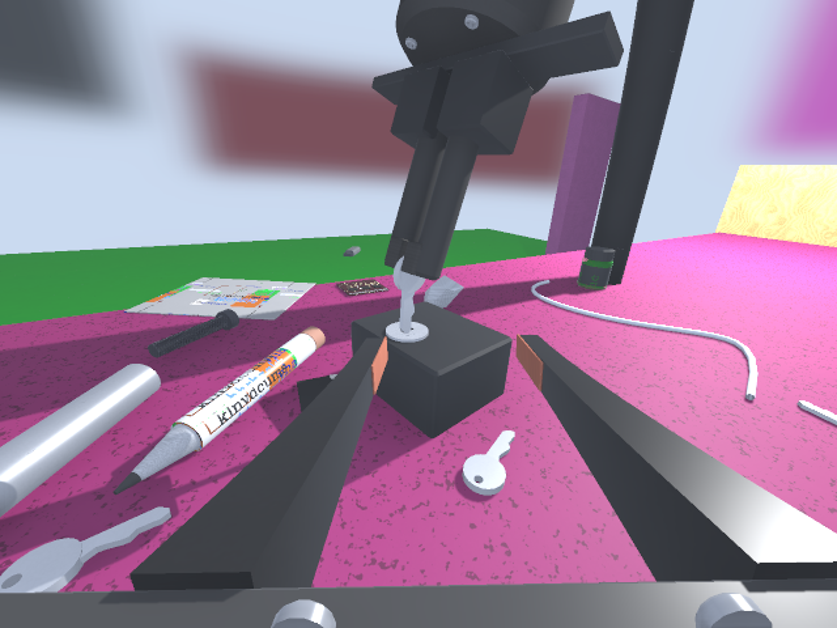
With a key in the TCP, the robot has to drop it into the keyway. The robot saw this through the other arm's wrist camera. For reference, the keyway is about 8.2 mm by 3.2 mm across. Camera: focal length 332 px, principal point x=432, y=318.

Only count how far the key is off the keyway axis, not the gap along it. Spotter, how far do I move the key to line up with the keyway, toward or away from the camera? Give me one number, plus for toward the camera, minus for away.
-13.4 mm

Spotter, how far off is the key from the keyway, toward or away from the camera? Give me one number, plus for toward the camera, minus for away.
+13.4 mm

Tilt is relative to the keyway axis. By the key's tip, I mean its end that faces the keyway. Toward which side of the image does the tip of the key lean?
Left

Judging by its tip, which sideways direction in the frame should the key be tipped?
Right

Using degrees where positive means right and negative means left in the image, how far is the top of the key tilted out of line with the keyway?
3°
